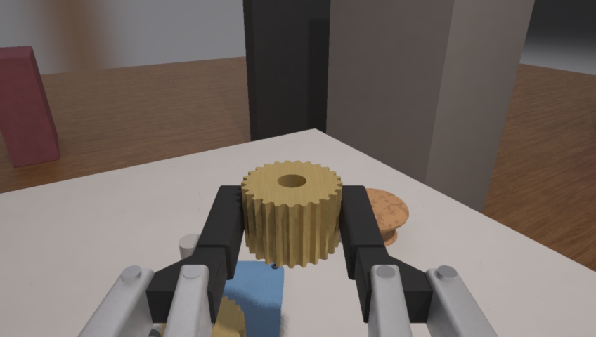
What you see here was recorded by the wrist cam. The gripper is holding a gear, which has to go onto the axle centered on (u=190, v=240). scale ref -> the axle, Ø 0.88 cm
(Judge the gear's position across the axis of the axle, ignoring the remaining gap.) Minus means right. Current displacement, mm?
-37 mm
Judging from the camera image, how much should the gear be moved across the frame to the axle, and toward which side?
37 mm toward the left
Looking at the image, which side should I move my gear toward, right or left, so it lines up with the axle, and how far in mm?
Left, 37 mm
